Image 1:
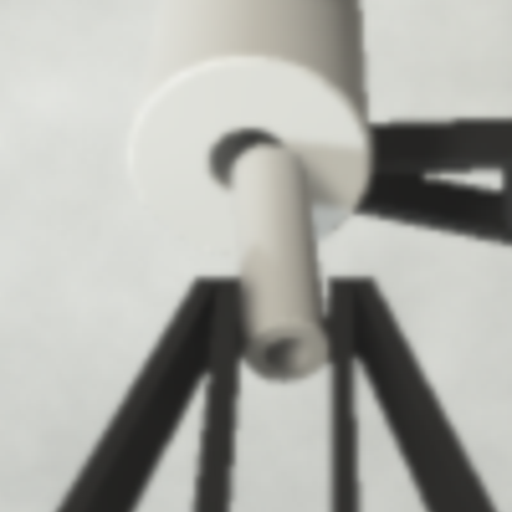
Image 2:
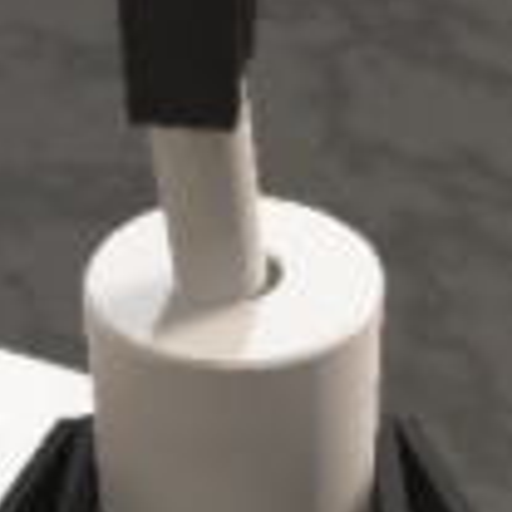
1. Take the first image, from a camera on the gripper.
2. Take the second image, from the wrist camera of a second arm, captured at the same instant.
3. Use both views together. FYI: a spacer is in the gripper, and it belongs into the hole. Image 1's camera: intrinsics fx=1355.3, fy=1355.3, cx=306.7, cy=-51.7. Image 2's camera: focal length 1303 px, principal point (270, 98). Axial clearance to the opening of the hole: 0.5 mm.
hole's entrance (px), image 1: (249, 163)
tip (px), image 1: (269, 174)
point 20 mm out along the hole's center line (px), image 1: (236, 332)
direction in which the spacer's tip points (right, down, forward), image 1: [-0.09, -0.50, 0.86]
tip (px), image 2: (220, 277)
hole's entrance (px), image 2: (233, 271)
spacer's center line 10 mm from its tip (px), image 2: (203, 152)
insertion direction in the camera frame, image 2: [0.00, 0.89, 0.45]
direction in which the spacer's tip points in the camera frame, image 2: [0.09, 0.85, 0.53]
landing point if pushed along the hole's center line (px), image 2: (220, 284)
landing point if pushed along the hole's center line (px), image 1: (269, 170)

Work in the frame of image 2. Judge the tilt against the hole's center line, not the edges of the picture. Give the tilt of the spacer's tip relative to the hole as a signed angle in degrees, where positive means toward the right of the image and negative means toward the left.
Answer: +5°

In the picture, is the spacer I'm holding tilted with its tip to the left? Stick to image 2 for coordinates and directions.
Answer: No

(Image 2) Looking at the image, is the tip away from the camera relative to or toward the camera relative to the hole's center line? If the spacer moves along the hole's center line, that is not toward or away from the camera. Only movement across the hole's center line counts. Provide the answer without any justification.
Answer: toward

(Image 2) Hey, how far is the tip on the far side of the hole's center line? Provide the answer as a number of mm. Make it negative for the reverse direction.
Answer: -1.5

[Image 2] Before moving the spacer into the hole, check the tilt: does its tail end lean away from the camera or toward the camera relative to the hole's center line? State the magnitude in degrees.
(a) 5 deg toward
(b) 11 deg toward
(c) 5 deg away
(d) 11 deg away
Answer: a

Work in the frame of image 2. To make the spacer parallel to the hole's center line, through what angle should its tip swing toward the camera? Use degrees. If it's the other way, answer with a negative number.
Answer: 5

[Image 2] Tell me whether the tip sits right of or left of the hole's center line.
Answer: left

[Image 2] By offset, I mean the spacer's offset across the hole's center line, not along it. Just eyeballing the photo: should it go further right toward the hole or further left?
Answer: It should go further right.
